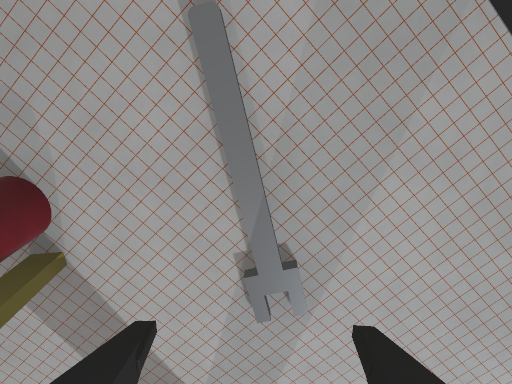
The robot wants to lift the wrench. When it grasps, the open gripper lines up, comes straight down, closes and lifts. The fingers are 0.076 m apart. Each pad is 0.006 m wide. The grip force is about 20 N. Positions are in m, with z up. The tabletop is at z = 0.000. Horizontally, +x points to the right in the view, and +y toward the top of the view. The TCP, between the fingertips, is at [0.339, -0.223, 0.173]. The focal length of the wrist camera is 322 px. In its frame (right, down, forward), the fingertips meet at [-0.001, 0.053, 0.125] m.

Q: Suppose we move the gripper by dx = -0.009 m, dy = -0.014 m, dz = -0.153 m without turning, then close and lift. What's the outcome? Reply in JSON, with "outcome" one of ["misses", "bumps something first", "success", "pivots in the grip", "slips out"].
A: {"outcome": "misses"}

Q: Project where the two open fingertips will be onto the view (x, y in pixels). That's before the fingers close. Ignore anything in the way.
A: [201, 209] and [290, 211]

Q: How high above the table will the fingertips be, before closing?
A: 0.020 m

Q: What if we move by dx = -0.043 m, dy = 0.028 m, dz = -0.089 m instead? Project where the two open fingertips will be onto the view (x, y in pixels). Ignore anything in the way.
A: [126, 186] and [248, 188]

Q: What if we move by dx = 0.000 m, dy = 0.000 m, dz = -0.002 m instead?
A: [158, 322] and [350, 326]

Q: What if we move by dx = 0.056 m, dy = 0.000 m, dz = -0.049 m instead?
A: [289, 259] and [432, 262]

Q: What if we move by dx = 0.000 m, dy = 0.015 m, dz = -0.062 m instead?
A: [187, 222] and [324, 225]

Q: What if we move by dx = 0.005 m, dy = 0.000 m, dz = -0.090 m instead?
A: [205, 226] and [322, 229]
